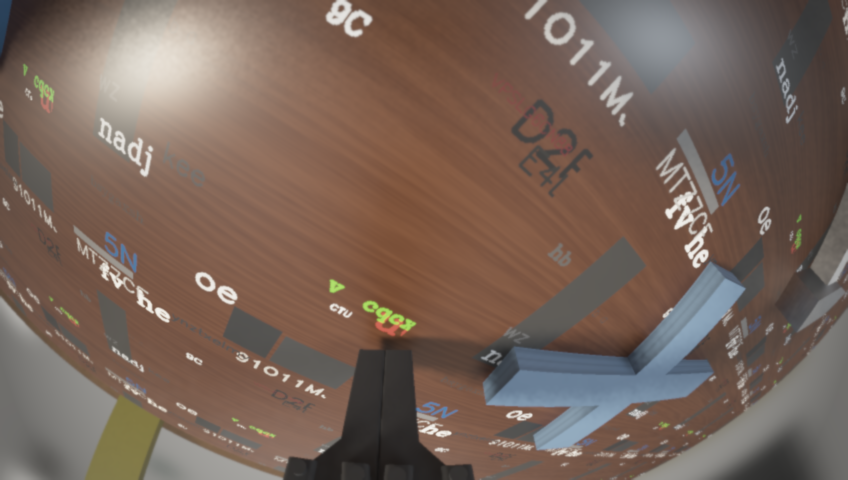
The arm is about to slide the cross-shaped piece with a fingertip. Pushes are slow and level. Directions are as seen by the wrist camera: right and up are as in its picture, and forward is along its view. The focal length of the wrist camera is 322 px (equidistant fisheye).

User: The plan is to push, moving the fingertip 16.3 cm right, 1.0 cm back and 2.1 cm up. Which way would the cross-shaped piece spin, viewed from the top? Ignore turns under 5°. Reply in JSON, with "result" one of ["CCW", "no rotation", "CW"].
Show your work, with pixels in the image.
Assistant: The push goes from [387, 364] to [745, 287].
In the image, it goes mostly right.
The center of mass is at [629, 382].
The push's line passes above the center of mass.
Pushing right, above the center of mass, turns it clockwise.
Answer: {"result": "CW"}
